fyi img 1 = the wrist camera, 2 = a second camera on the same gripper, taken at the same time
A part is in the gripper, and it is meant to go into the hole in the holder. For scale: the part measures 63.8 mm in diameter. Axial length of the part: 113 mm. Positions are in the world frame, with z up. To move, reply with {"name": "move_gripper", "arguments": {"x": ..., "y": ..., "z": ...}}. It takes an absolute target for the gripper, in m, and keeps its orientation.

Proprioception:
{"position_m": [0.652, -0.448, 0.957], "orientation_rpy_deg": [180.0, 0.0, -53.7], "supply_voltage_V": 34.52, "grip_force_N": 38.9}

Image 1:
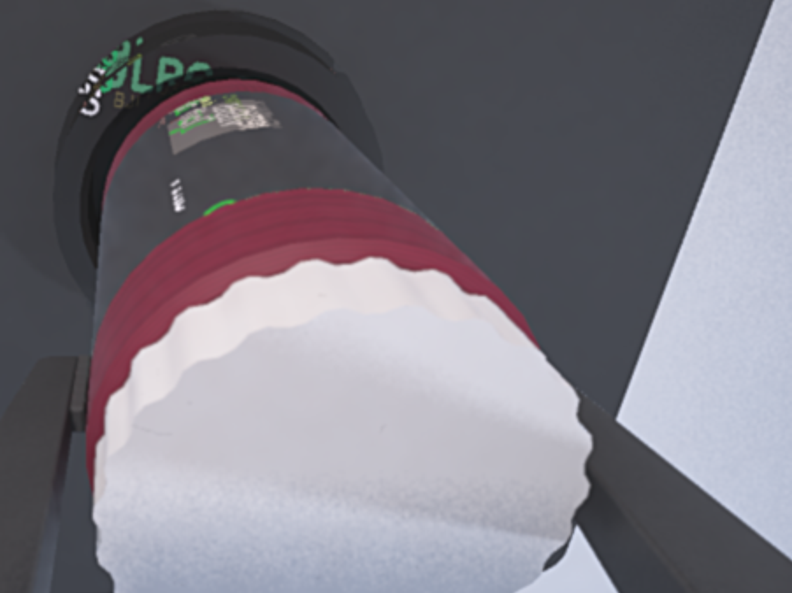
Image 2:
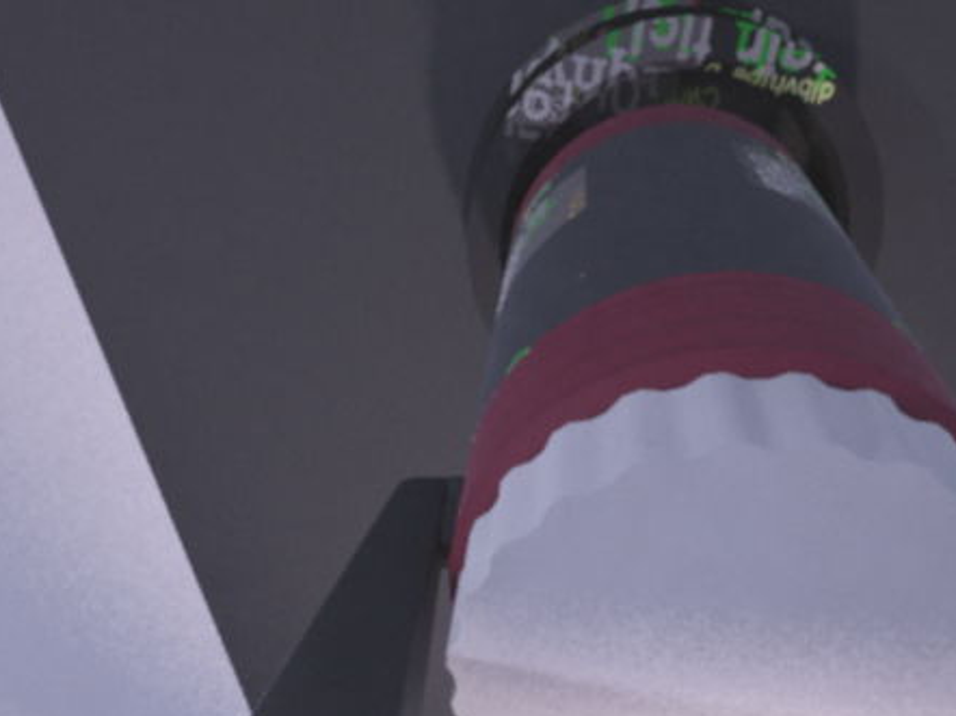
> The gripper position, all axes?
[0.652, -0.448, 0.957]
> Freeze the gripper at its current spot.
{"name": "move_gripper", "arguments": {"x": 0.652, "y": -0.448, "z": 0.957}}
